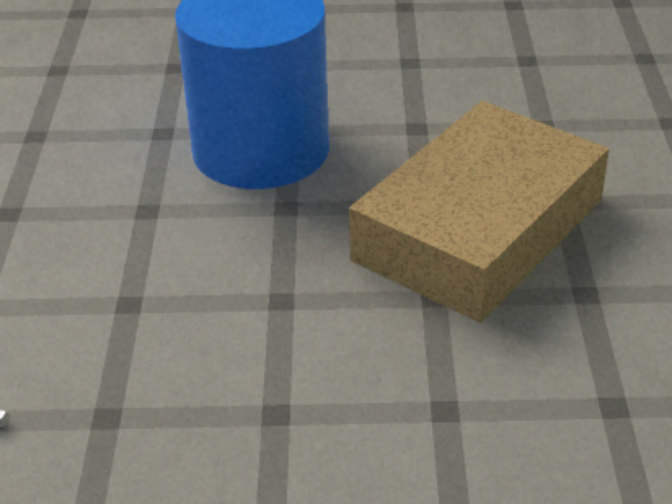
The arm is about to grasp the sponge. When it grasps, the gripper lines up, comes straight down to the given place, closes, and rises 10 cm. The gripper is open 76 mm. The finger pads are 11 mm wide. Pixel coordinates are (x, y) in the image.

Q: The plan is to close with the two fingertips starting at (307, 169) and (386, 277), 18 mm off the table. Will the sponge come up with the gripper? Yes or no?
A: No
